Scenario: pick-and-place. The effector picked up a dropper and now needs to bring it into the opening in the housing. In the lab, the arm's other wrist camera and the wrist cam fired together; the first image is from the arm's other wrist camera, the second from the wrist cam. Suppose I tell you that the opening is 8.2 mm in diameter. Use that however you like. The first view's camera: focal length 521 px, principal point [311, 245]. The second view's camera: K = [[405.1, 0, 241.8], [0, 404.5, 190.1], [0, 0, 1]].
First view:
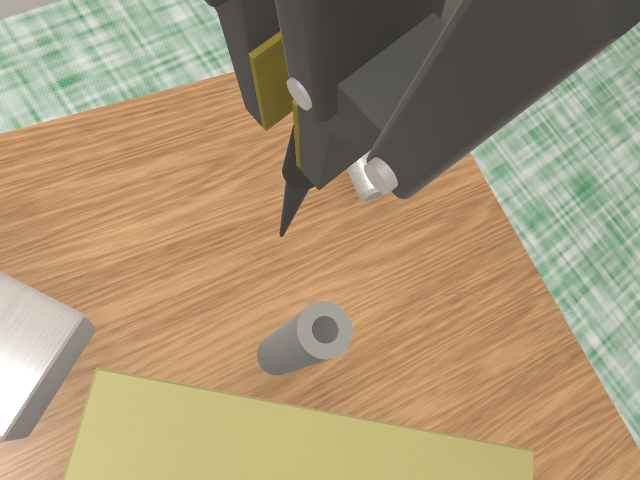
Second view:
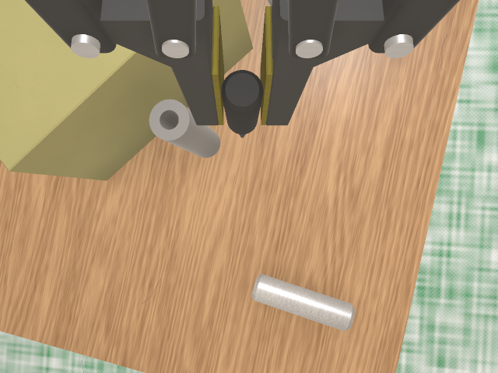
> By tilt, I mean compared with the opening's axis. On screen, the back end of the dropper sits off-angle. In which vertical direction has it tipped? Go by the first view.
Up
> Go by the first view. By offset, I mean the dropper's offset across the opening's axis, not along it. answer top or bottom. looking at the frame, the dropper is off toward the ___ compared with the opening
top
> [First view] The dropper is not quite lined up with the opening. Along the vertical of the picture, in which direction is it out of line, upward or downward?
Upward
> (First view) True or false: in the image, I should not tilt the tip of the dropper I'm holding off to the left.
False
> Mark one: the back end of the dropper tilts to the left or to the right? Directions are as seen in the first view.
left
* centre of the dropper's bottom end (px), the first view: [281, 234]
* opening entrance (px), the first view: [325, 329]
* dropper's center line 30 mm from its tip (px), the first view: [297, 186]
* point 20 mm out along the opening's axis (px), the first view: [346, 318]
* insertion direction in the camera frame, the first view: [-0.26, 0.30, 0.92]
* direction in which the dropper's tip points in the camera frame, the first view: [-0.19, 0.40, 0.90]
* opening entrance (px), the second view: [169, 119]
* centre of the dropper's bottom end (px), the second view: [242, 136]
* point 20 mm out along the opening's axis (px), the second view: [152, 109]
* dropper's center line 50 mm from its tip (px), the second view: [242, 110]
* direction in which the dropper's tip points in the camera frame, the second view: [0.00, 0.01, 1.00]
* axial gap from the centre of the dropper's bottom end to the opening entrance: 0.2 mm
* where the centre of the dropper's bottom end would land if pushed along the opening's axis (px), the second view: [242, 136]
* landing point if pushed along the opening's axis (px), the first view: [281, 235]
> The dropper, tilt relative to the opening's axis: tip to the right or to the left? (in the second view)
left
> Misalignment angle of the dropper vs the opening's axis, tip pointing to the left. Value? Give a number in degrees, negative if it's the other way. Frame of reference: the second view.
7
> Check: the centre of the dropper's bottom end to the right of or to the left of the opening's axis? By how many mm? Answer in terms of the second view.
right, 30.8 mm
